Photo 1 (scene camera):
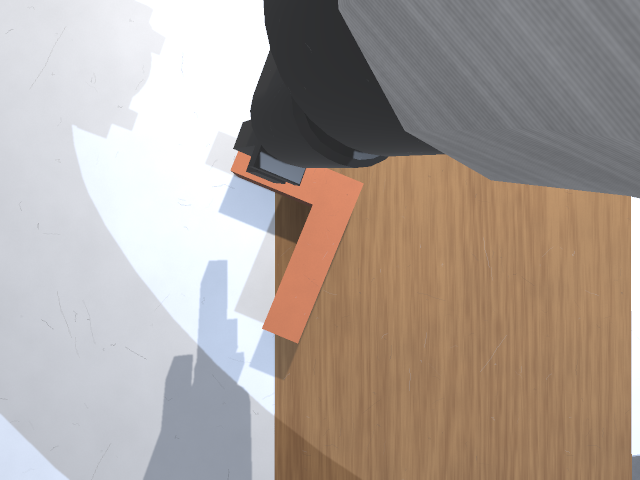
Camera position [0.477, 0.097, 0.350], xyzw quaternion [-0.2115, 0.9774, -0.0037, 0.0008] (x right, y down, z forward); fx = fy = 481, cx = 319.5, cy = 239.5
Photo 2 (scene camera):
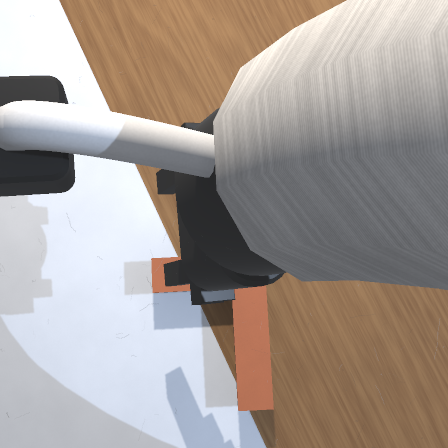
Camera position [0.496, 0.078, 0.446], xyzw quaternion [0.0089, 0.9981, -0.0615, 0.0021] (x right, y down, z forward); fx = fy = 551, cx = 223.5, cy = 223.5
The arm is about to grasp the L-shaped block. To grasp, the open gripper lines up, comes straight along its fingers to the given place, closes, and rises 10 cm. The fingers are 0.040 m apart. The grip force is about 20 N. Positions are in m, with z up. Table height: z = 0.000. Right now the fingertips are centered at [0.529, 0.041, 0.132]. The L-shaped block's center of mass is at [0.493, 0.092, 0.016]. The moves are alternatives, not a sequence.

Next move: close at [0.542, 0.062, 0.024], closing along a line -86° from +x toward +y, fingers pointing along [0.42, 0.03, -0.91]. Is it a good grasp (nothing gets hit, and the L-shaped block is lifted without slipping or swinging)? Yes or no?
Yes

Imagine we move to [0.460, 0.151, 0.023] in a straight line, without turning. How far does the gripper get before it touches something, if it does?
About 0.154 m

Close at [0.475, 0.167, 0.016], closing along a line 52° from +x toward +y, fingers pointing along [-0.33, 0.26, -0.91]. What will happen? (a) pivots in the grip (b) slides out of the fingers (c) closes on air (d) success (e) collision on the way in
e
